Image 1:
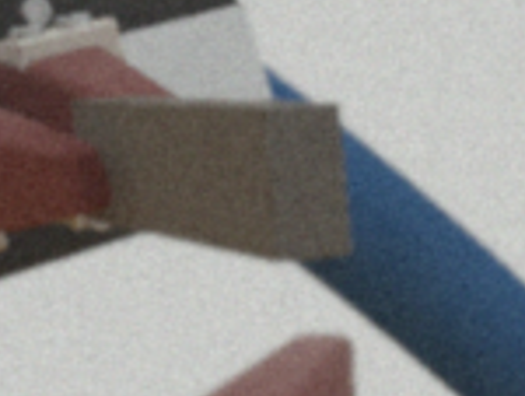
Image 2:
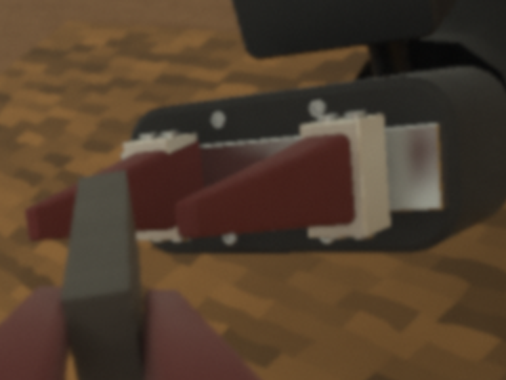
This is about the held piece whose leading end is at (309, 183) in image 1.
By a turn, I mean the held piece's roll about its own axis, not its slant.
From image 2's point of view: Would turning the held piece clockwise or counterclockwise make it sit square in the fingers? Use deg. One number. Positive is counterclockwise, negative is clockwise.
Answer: -11
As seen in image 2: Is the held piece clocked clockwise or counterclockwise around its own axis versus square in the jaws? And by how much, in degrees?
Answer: Counterclockwise, 11°
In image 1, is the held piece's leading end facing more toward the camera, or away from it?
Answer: Toward
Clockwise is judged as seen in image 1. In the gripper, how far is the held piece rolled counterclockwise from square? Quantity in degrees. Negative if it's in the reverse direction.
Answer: -11
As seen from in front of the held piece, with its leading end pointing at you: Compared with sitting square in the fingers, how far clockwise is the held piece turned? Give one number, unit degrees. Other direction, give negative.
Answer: 11
